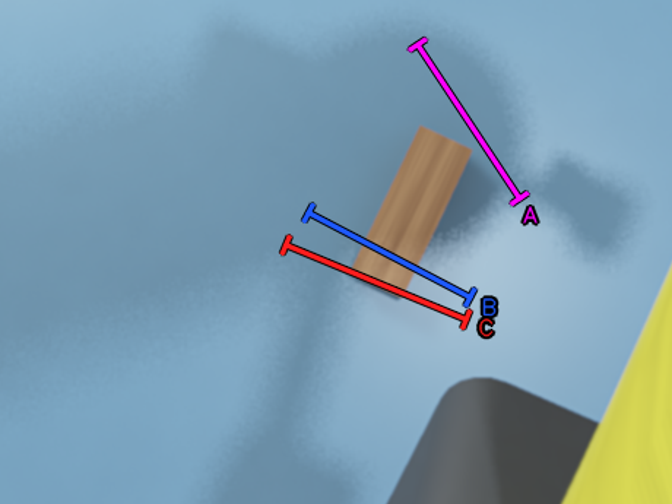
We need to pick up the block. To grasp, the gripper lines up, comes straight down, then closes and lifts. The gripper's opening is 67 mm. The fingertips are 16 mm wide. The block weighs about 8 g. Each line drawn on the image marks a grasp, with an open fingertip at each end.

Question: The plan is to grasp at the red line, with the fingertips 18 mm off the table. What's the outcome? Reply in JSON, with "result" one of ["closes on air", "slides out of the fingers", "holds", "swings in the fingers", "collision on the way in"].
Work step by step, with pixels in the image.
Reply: Open fingertips: [286, 245] and [466, 319]
Way in: clear.
Between the pads: nothing. They close 7 mm short of it.
Answer: {"result": "closes on air"}
